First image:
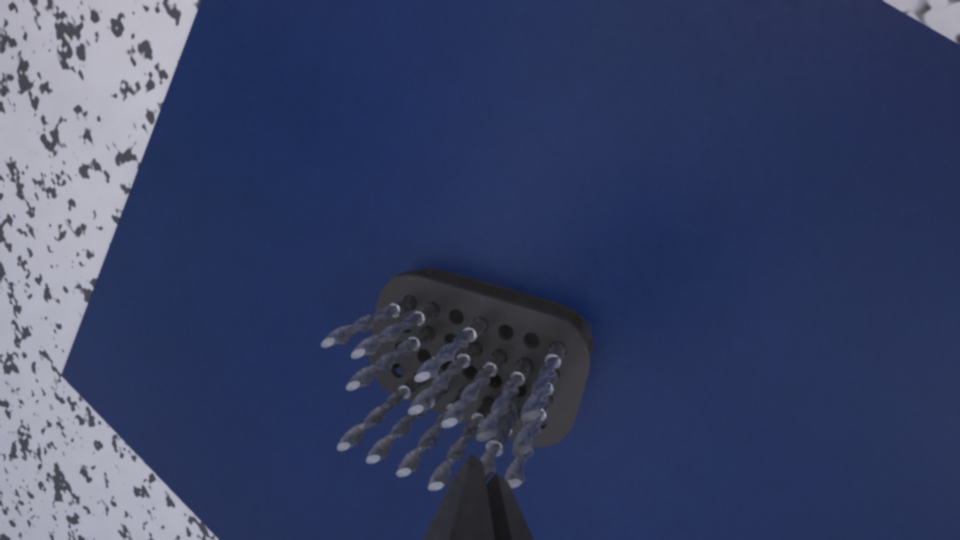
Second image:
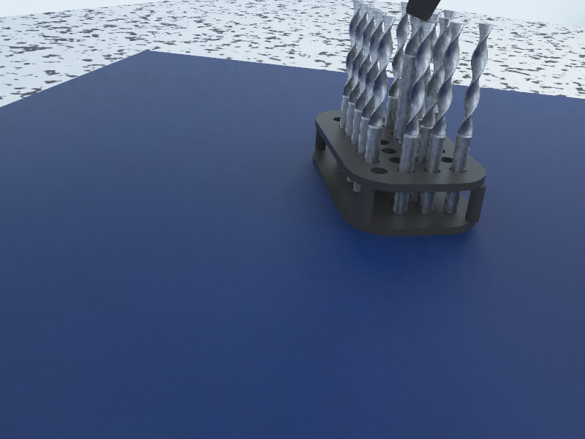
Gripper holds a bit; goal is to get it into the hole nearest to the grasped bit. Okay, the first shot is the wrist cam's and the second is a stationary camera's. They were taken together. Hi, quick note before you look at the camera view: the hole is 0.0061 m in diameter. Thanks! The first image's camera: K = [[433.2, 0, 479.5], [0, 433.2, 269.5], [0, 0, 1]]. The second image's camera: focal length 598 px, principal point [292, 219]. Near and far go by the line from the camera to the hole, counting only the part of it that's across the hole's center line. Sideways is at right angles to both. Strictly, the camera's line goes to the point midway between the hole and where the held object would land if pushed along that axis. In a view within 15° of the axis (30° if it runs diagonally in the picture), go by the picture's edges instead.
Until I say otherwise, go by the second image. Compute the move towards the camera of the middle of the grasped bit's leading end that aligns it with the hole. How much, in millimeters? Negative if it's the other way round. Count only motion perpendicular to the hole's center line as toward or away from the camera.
-0.1

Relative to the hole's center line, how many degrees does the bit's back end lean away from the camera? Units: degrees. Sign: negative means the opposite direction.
-3

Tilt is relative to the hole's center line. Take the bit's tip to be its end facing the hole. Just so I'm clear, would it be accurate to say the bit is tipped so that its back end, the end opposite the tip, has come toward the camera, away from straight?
Yes

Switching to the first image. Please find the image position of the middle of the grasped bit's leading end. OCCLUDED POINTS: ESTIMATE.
[514, 399]

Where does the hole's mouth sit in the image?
[519, 389]

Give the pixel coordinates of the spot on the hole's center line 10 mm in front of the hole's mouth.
[512, 400]

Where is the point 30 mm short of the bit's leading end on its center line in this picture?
[494, 448]

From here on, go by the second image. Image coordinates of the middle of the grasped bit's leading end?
[400, 138]

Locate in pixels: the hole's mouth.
[397, 160]

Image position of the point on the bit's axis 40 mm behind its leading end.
[415, 26]

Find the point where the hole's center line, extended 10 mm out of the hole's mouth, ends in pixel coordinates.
[400, 134]

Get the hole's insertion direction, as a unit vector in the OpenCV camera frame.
[-0.06, 0.89, 0.45]

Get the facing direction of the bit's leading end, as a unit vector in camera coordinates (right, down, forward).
[-0.04, 0.87, 0.49]

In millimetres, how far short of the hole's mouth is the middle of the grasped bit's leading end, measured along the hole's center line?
8.8 mm

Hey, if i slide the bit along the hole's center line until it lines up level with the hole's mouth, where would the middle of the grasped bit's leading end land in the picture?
[397, 160]

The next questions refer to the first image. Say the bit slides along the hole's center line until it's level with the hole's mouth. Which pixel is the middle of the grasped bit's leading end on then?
[519, 389]
